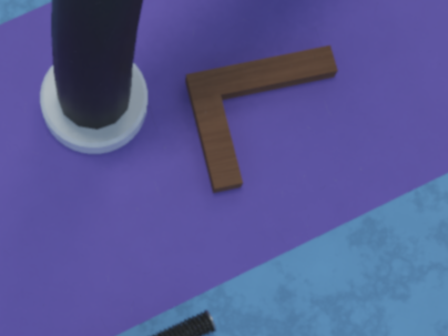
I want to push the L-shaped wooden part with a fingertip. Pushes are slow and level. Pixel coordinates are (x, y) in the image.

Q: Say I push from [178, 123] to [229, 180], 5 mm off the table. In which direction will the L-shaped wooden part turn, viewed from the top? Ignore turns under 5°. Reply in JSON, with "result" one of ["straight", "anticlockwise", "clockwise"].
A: {"result": "anticlockwise"}
